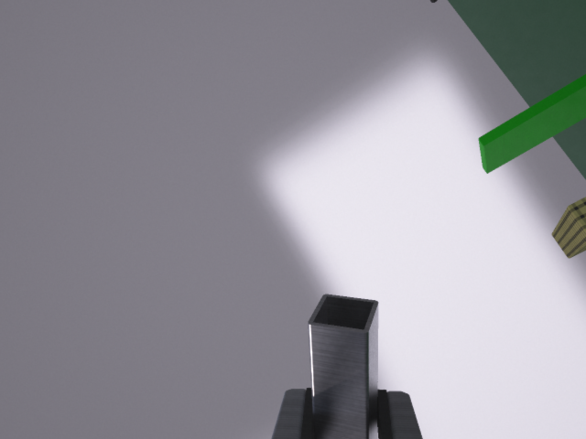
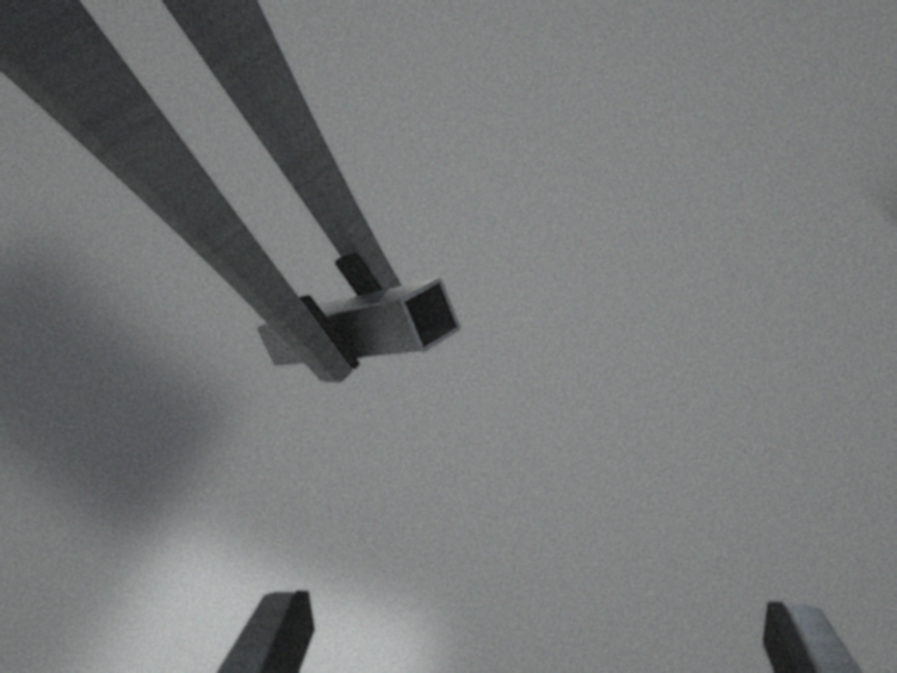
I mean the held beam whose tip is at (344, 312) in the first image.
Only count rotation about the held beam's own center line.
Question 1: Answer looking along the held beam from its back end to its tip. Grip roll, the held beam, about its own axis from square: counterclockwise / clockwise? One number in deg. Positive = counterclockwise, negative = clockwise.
13.7

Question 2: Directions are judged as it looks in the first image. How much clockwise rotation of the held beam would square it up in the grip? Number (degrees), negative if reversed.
-13.7

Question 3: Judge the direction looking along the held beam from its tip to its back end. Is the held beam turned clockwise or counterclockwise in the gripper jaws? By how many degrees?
clockwise, 13.7°

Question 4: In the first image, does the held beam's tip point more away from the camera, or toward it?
toward
